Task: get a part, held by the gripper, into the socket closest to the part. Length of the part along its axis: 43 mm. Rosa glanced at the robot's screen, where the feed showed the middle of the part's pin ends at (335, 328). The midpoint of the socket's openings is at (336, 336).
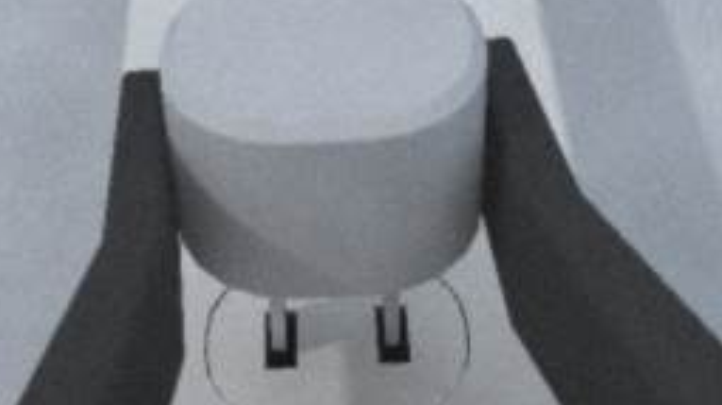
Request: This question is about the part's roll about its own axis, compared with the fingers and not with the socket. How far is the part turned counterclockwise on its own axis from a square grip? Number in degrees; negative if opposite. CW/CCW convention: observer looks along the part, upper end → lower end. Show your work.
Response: Across its lower end, its midline runs from (272, 331) to (397, 325)
Square in the fingers, that would run from (272, 334) to (397, 321)
So it's rolled about 4° clockwise
So: -4

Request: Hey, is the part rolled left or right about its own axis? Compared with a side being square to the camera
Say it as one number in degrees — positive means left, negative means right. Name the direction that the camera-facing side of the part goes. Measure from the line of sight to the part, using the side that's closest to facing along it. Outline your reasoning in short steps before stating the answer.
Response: Across its lower end, its midline runs from (272, 331) to (397, 325)
Square to the camera, that would run from (272, 330) to (397, 325)
So it's rolled about 0°
So: 0

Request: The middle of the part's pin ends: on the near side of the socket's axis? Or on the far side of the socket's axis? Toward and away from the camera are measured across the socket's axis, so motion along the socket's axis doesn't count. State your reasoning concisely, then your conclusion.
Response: Lower end at (335, 328), socket at (336, 336)
Gap along the axis ≈ 0.7 mm
Pushed straight in, it lands at (335, 332)
Its miss has a component of 4.4 px to the far side
Scale that way ≈ 6.83 px/mm
Offset = 4.4 / 6.83 = 0.6 mm
So: Far side

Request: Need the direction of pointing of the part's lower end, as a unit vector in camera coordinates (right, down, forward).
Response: [0.03, 0.79, 0.61]

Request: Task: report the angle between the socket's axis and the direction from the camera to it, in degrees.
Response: 40°

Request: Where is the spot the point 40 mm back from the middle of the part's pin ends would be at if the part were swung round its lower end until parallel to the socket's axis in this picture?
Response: (323, 57)
